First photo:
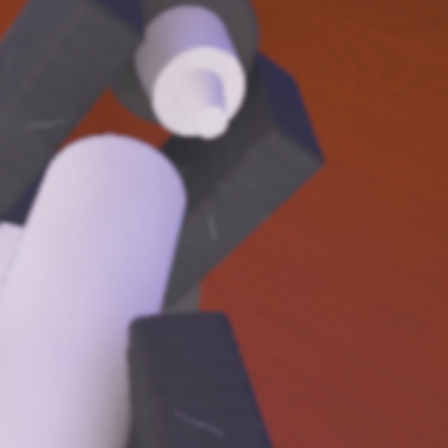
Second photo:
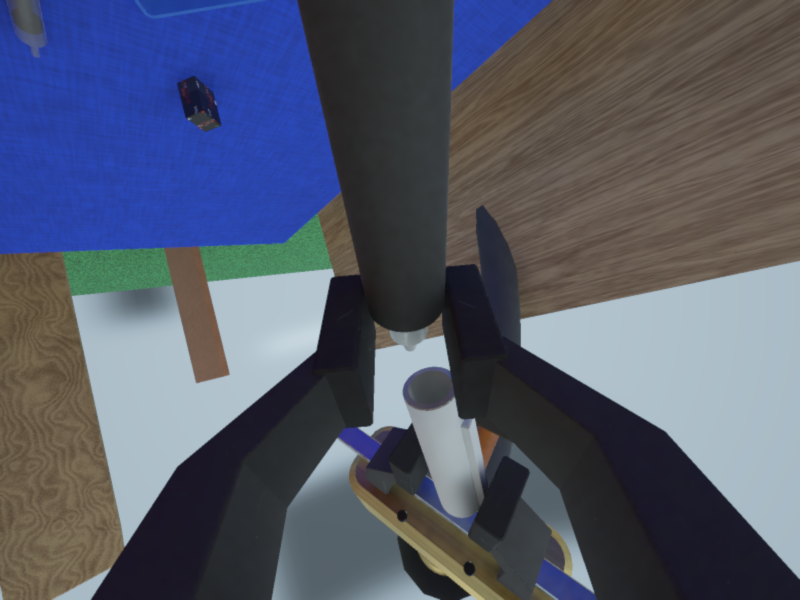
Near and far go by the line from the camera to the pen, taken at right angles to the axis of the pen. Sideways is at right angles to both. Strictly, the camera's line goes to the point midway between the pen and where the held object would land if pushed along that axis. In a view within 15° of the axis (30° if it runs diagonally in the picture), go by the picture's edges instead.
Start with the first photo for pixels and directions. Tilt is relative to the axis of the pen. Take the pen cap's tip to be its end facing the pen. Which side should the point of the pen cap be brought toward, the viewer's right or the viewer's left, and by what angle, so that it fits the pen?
The viewer's left, 19°
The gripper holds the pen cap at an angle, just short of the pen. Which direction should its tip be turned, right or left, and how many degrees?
Left, 19 degrees
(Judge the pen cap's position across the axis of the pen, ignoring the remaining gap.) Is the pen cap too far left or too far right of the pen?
left
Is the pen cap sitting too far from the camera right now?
Yes
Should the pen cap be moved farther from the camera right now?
No
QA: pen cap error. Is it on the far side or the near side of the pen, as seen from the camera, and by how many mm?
Far side, 2.9 mm
